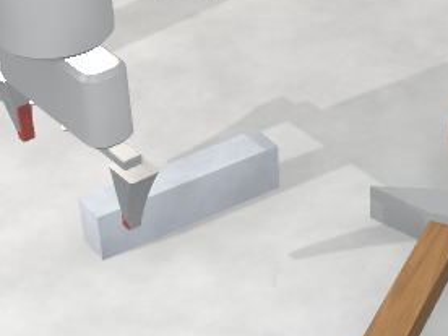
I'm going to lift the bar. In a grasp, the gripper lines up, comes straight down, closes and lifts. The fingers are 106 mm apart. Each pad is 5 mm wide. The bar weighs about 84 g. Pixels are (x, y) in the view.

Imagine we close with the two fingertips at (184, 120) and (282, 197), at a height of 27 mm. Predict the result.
It's held firmly, and lifts cleanly.
